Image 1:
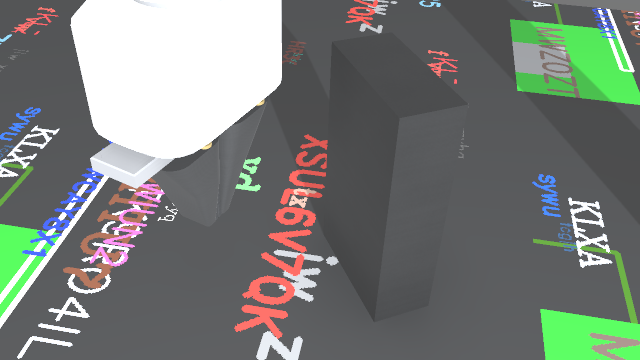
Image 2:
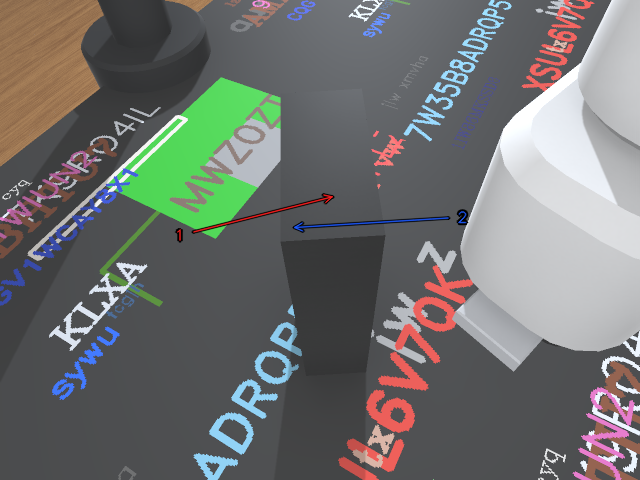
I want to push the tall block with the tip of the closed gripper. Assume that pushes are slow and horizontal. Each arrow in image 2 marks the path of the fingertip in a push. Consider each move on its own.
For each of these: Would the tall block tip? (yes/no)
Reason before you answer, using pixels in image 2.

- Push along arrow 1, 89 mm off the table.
Center of mass: (329, 253)
Path: (193, 232) to (332, 196)
The push is 89 mm up, and the edge of the base is 15 mm past the center of mass.
Tipping takes table friction over about 0.2, and most tables have more.
Answer: yes

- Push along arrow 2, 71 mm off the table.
Center of mass: (329, 253)
Path: (448, 218) to (294, 227)
The push is 71 mm up, and the edge of the base is 13 mm past the center of mass.
Tipping takes table friction over about 0.2, and most tables have more.
Answer: yes
